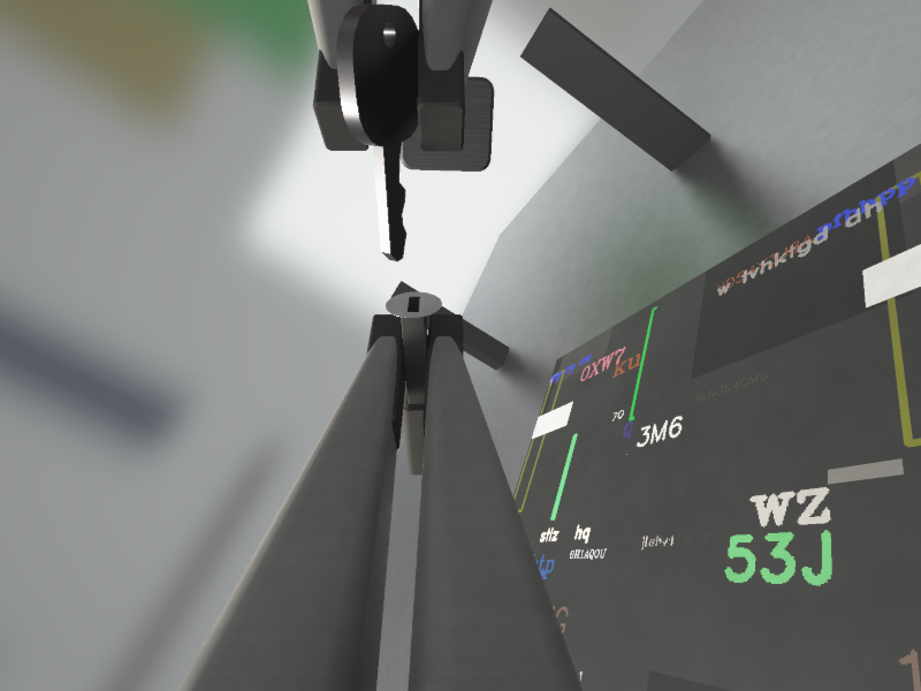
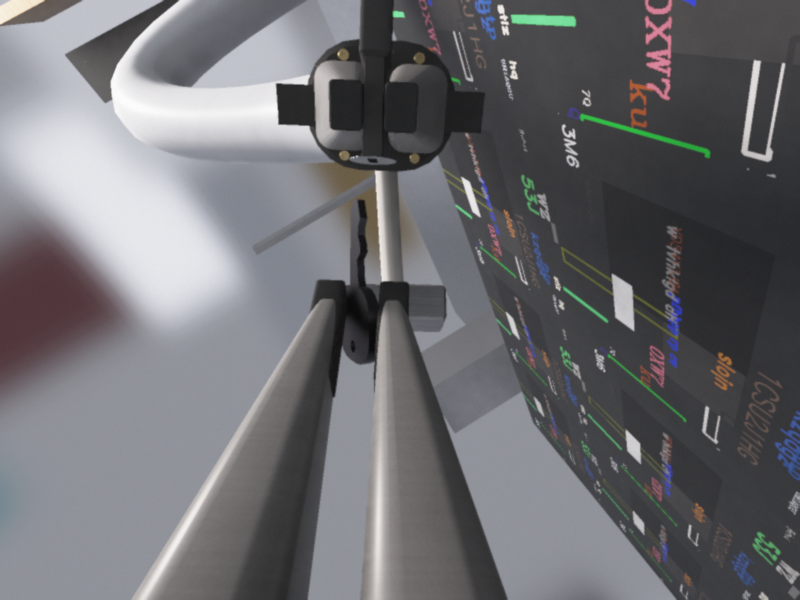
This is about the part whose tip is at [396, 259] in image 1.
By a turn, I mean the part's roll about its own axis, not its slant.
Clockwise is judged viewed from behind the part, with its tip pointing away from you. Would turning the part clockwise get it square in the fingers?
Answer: no

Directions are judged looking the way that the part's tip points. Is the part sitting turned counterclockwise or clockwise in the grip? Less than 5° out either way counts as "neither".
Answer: clockwise

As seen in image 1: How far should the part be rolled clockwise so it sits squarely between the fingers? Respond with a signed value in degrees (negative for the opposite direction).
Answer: -28
